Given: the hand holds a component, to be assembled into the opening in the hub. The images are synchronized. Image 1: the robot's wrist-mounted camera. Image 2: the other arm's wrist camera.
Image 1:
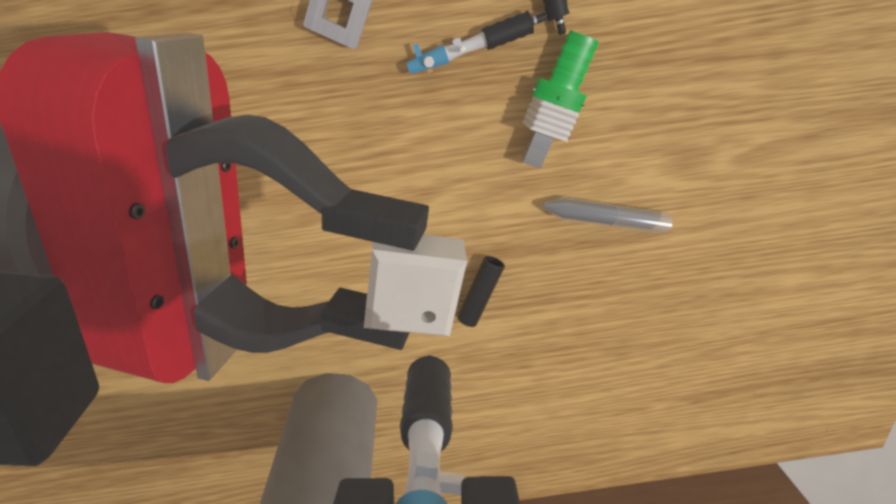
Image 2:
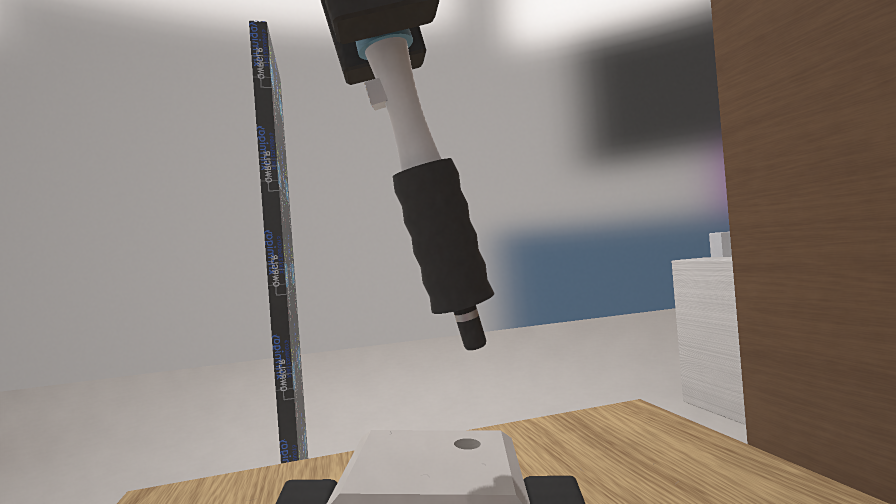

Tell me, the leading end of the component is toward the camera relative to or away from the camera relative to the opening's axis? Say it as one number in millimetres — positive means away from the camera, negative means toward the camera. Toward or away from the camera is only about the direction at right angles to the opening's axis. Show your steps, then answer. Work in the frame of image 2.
Image 2: tip at [476, 346], opening at [467, 443]
Image 1: tip at [429, 360], opening at [428, 317]
Let g be the gap along the axis, d the offset away from image 2's camera, and s the offset to the right in image 2
s ≈ 1.7 mm
In image 2 it looks 17.0 mm out along the axis: 0.92 g + 0.38 d = 17.0
In image 1 it looks 0.0 mm across the axis (right is positive): 0.98 d - 0.2 s = 0.0
Solving: g = 18.3 mm, d = 0.3 mm
Final answer: 0.3

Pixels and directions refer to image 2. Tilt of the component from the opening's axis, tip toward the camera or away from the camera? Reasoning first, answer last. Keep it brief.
If it were straight, the component would be seen about 78° from end-on
It's seen about 73° from end-on
Its rear end leans 78 - 73 = 5° toward the camera, so its tip points away from the camera
Final answer: away

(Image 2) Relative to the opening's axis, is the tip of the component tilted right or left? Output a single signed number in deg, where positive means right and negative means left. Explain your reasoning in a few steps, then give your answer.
Tip at [476, 346]
50 mm back along its center line: [397, 87]
If it were straight, that would be at [474, 82]
The difference has a component of 75.2 px left
At about 5.38 px/mm, that's 75.2 / 5.38 = 14.0 mm
Its rear end leans asin(14.0 / 50) = 16° that way, so its tip points right
Final answer: 16

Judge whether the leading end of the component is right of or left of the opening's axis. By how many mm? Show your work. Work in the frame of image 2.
Tip at [476, 346], opening at [467, 443]
Gap along the axis ≈ 18.3 mm
Pushed straight in, it lands at [476, 443]
Its miss has a component of 9.2 px right
Scale that way ≈ 5.3 px/mm
Offset = 9.2 / 5.3 = 1.7 mm
Final answer: right, 1.7 mm
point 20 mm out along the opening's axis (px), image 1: [429, 360]
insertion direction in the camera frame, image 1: [-0.05, -0.52, 0.85]
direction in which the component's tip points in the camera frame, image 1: [-0.01, -0.25, 0.97]
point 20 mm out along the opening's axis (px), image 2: [466, 337]
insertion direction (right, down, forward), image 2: [0.00, 1.00, 0.00]
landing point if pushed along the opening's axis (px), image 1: [428, 321]
